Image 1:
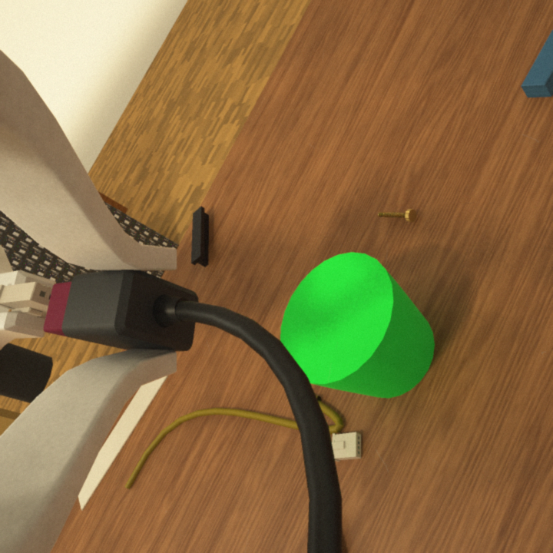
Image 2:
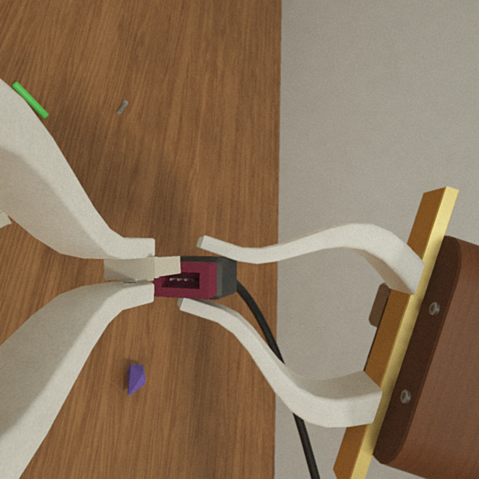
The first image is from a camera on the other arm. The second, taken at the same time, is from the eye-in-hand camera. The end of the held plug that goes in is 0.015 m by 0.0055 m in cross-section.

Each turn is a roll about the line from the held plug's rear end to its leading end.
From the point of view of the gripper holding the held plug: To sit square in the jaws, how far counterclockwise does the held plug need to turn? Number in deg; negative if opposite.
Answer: -4
